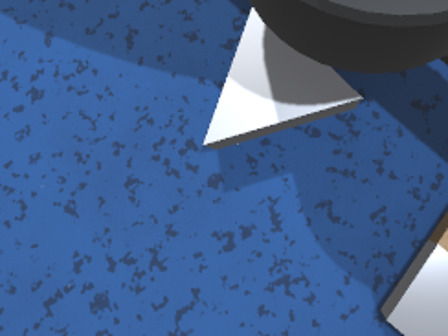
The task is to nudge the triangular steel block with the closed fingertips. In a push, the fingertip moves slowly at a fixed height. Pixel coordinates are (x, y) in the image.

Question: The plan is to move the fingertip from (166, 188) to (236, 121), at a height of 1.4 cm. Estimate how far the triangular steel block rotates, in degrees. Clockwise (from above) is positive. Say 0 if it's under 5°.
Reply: 0
